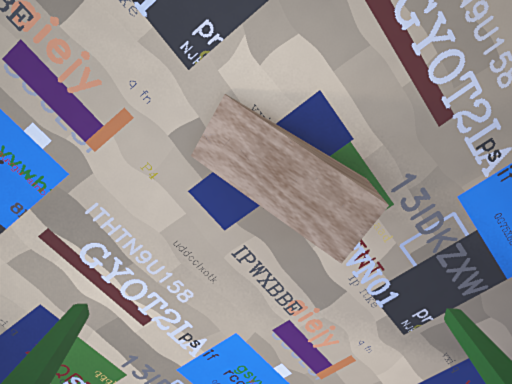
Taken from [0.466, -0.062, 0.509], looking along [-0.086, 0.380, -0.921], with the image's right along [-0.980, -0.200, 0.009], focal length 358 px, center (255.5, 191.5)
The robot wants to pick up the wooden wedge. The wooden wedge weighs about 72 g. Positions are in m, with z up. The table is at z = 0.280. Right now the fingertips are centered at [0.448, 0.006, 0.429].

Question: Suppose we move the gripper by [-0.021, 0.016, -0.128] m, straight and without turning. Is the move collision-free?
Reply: No
